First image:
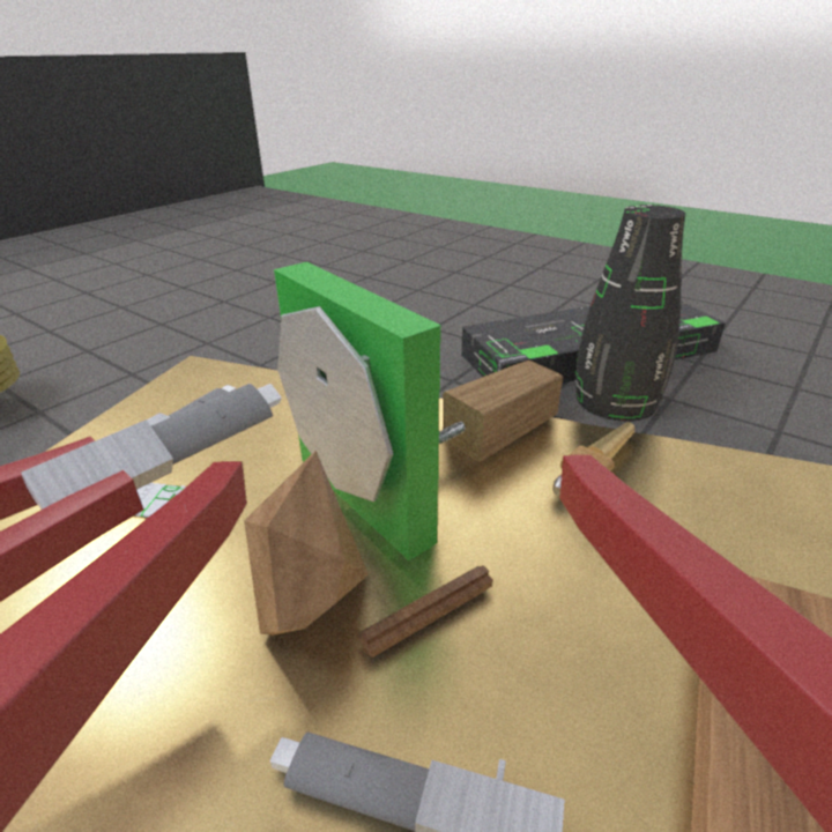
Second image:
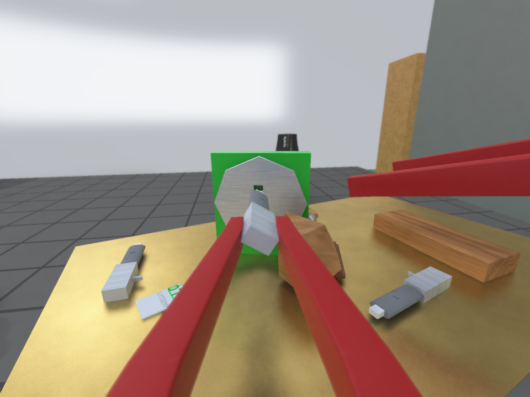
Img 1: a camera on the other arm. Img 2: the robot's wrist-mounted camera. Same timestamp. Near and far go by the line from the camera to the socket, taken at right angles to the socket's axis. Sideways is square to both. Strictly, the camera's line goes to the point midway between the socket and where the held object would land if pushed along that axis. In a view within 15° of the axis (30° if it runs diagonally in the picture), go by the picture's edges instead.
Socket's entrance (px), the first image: x=321, y=375
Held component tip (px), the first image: x=275, y=393
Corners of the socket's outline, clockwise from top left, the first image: x=315, y=366, x=326, y=373, x=327, y=385, x=316, y=377
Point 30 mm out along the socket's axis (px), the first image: x=247, y=402
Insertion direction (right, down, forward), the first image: [0.78, -0.34, 0.52]
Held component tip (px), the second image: x=259, y=193
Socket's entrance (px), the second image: x=258, y=188
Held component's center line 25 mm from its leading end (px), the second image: x=259, y=204
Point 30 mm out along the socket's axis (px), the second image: x=253, y=198
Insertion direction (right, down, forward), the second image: [0.09, -0.29, 0.95]
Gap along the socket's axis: 21 mm
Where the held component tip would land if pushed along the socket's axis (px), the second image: x=261, y=186
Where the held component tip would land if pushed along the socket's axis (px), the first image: x=325, y=375
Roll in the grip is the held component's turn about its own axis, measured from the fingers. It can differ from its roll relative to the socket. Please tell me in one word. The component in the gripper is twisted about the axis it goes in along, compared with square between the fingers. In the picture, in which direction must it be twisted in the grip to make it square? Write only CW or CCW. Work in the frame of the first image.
CCW
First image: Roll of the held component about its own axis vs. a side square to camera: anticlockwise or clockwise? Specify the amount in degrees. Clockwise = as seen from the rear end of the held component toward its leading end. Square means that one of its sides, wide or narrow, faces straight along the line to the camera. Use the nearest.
Can't tell exactly from this view: probably between 16° anticlockwise and 44° anticlockwise. I'd look again from closer, or from another side.
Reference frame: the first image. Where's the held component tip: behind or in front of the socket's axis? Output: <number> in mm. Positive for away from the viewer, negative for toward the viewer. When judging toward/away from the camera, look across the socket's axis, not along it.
-3
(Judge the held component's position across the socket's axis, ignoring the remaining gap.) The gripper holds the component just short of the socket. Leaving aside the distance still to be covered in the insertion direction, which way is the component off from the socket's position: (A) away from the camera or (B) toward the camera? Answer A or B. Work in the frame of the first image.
B
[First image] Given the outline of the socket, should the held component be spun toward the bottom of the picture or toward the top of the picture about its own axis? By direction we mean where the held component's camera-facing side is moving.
Up
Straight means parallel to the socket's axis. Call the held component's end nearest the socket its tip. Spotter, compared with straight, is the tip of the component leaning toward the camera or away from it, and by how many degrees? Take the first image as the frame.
Away from the camera, 5°
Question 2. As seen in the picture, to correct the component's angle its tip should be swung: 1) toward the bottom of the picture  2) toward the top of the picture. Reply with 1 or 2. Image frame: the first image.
1
